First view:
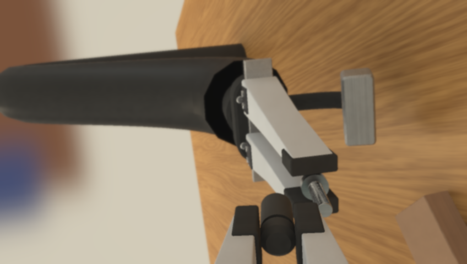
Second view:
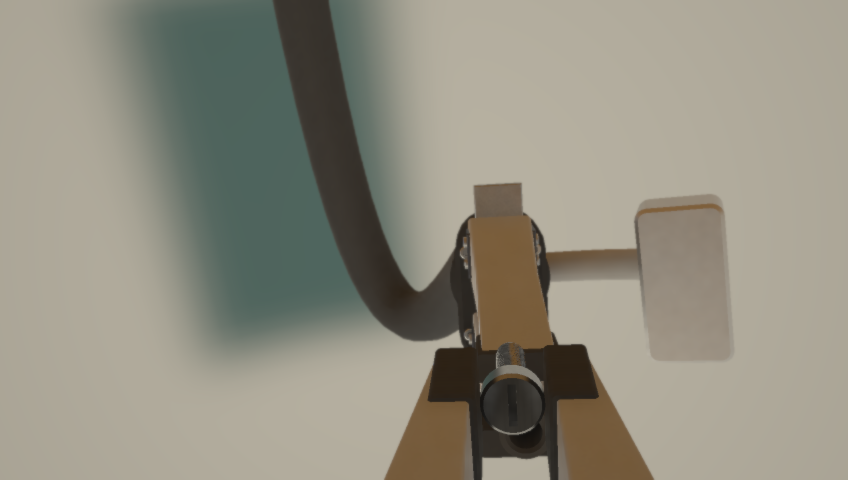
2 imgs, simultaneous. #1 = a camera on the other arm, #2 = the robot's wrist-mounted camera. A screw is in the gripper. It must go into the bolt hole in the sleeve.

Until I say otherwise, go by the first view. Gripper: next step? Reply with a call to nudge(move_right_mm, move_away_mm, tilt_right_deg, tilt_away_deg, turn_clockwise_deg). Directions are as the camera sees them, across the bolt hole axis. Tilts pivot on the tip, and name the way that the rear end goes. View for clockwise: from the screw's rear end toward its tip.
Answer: nudge(-17.1, -4.6, 3, -2, 0)

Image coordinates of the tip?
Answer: (324, 210)

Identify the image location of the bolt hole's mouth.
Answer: (276, 206)

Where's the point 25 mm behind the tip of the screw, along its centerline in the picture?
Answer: (313, 184)

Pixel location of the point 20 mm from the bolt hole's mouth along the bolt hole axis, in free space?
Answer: (274, 184)

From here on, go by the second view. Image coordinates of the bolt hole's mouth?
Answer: (525, 434)

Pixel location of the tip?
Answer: (510, 355)

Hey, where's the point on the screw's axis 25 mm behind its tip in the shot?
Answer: (512, 403)

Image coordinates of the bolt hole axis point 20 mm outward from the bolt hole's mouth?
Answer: (532, 477)

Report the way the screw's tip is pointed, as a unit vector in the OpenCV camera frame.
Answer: [0.10, -0.18, 0.98]

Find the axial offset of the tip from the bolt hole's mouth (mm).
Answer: 0 mm

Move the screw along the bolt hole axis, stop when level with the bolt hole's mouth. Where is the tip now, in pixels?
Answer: (510, 354)

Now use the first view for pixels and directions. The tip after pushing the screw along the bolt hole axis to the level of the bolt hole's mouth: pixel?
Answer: (324, 210)

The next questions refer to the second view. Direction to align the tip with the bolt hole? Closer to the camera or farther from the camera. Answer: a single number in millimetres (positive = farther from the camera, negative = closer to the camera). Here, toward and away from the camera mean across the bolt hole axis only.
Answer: 18
